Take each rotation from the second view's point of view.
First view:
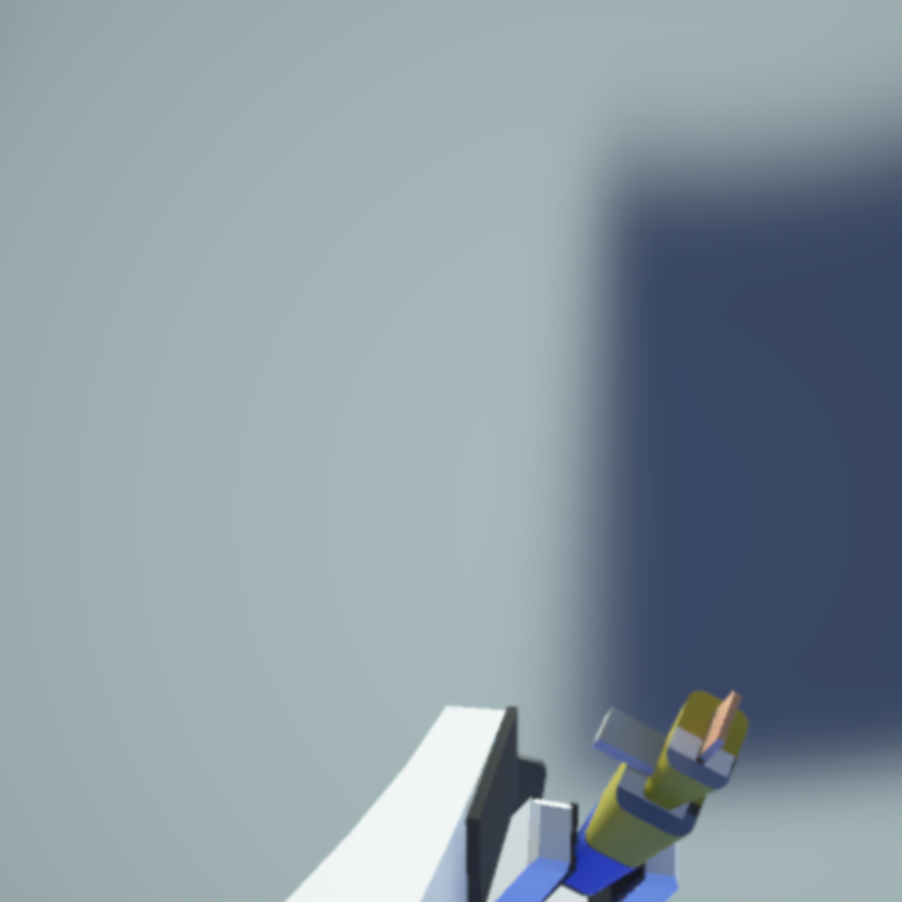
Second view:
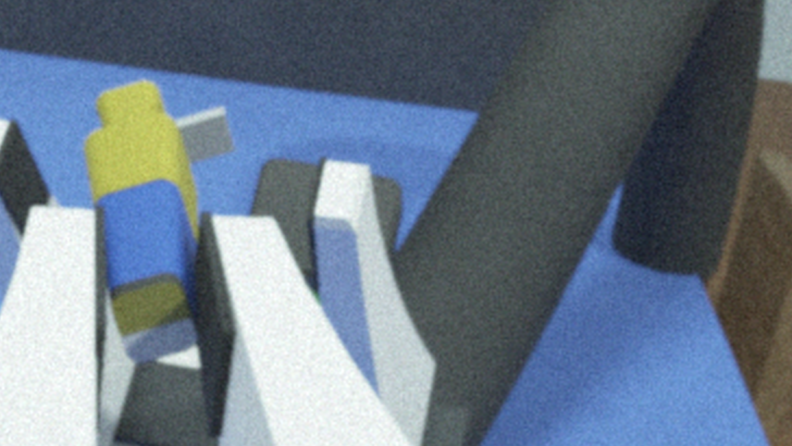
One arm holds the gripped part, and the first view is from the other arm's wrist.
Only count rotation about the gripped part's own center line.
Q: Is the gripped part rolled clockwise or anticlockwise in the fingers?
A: Anticlockwise
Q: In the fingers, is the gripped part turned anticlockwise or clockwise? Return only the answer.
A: Anticlockwise
